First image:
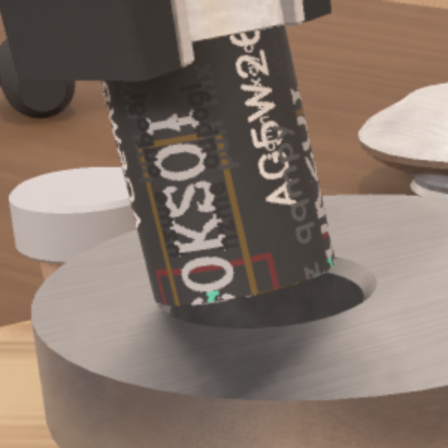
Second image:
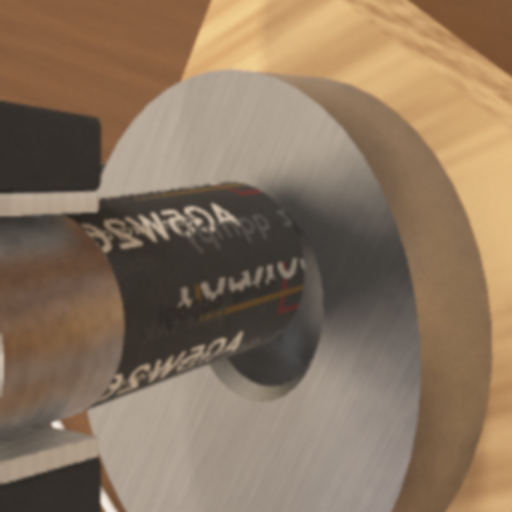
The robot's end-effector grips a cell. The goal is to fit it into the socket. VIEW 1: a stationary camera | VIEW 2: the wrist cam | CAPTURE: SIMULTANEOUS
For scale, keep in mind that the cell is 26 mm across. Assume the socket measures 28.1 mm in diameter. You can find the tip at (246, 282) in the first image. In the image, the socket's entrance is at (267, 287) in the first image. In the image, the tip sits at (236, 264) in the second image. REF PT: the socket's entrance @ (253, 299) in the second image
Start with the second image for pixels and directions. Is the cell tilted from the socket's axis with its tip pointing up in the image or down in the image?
up
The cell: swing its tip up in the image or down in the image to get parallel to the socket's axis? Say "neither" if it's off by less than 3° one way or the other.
down
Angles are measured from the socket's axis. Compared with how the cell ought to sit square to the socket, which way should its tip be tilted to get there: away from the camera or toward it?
Toward it
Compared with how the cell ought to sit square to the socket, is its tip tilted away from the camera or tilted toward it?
Away from the camera
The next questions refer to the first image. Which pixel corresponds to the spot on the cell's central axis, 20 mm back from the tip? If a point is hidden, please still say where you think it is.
(214, 143)
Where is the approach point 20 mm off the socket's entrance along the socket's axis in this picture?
(256, 154)
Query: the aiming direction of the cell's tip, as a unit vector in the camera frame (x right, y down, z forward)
[0.18, 0.95, 0.24]
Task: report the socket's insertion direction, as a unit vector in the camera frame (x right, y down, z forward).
[0.01, 0.92, 0.39]
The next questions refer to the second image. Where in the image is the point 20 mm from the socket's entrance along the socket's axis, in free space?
(134, 316)
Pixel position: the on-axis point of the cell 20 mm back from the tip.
(134, 289)
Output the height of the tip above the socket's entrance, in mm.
2.8
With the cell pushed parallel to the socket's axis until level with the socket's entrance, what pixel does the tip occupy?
(251, 262)
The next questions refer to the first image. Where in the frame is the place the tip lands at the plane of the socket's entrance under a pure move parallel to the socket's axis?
(248, 301)
